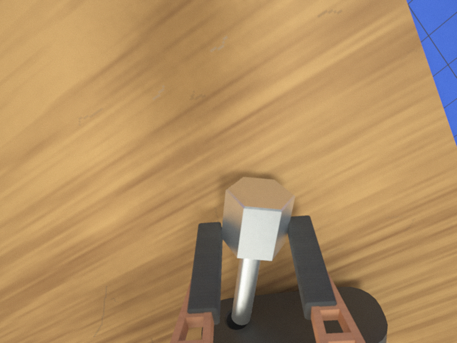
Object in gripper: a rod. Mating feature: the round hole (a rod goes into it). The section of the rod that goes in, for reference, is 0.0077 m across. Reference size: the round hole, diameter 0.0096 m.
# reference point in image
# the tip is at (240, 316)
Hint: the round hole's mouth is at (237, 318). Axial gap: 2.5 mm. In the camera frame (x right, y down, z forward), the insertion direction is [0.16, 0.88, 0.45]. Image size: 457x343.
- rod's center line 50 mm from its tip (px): (256, 215)
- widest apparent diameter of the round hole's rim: 23 px
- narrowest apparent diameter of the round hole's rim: 19 px
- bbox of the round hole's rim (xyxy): [226, 308, 248, 328]
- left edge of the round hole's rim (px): (226, 321)
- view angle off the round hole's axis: 38.9°
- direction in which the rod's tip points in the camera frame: [-0.09, 0.89, 0.45]
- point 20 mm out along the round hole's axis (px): (229, 283)
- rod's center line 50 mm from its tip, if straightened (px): (219, 217)
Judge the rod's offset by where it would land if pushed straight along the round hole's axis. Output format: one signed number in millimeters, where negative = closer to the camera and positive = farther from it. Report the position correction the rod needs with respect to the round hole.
1.8
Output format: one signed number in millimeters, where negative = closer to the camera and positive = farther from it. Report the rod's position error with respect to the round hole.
-1.8
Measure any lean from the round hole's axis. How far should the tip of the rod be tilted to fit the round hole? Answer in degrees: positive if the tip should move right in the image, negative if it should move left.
+14.5°
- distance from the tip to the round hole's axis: 2.3 mm
